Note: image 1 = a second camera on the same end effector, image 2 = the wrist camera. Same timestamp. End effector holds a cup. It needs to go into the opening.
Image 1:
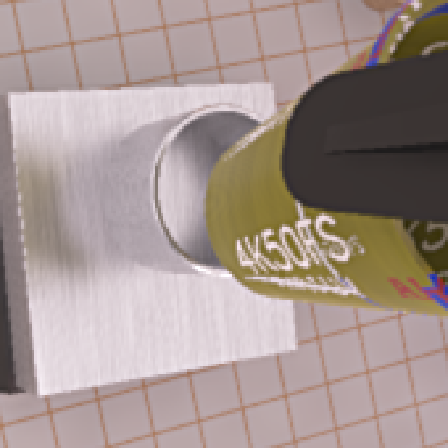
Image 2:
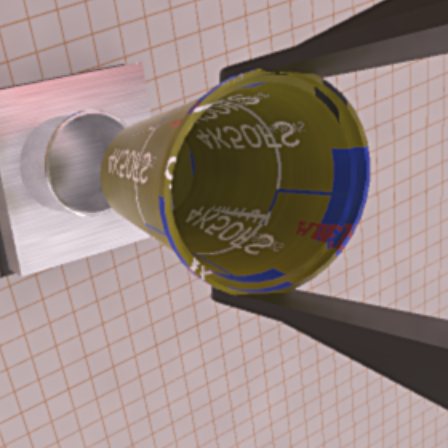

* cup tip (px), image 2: [148, 172]
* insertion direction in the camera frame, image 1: [-0.34, 0.01, 0.94]
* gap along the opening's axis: 20 mm

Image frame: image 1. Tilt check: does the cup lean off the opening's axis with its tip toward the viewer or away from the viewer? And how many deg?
1° away

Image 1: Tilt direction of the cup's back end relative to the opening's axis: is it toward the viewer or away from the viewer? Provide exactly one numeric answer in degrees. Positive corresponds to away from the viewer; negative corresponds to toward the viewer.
-1
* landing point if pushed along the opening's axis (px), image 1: [213, 219]
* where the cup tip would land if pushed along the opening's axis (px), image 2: [110, 172]
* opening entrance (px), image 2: [94, 163]

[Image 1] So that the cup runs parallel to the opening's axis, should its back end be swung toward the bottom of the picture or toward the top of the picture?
down

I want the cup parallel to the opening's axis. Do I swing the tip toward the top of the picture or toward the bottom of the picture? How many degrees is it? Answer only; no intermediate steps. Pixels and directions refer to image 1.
8° up
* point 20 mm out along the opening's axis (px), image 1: [293, 182]
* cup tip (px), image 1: [278, 215]
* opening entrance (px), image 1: [228, 190]

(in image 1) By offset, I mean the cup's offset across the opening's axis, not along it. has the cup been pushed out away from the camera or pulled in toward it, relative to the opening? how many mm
pulled in toward the camera, 4 mm
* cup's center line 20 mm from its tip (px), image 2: [187, 177]
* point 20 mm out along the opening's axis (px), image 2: [129, 162]
